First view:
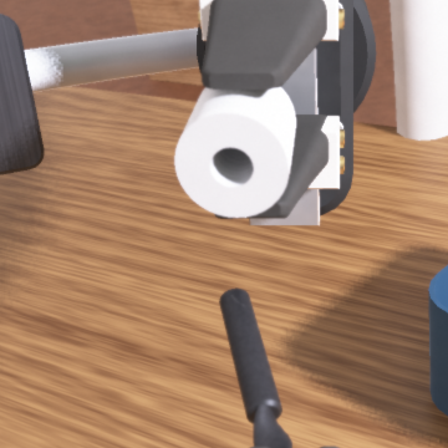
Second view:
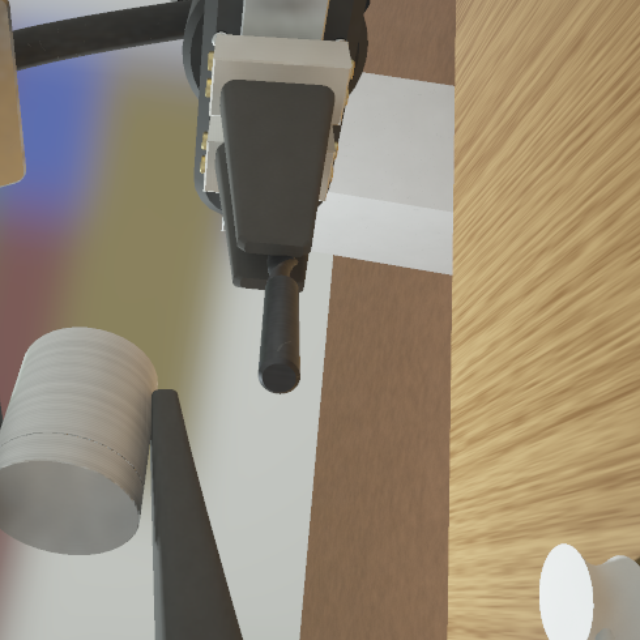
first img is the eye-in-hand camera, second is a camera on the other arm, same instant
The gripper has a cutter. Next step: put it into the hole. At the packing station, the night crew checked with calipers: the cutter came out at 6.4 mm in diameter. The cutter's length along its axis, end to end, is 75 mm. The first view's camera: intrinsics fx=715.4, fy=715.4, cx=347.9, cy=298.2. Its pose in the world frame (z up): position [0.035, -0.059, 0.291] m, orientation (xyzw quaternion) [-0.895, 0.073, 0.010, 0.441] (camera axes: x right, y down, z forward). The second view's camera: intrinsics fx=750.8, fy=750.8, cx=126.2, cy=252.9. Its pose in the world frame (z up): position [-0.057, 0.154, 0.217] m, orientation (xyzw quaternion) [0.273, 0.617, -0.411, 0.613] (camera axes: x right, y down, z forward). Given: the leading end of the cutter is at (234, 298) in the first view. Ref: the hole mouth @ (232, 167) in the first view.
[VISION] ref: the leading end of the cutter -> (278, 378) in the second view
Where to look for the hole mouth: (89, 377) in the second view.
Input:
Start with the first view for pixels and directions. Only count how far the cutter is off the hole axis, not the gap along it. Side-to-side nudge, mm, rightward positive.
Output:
-6.5 mm
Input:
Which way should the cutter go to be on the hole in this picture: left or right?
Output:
left
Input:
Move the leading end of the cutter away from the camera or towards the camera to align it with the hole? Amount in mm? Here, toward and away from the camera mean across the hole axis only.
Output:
towards, 28.6 mm
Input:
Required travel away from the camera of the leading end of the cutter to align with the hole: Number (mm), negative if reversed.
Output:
-28.6
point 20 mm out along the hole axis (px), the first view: (217, 218)
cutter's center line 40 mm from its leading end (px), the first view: (272, 443)
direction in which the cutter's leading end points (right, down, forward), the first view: [-0.28, -0.61, 0.74]
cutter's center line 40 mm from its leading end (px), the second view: (282, 276)
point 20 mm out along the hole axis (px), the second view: (108, 294)
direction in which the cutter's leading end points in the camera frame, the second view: [-0.20, 0.36, -0.91]
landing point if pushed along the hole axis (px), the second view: (279, 386)
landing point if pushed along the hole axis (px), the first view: (235, 294)
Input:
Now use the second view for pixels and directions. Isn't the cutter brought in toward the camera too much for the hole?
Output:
Yes
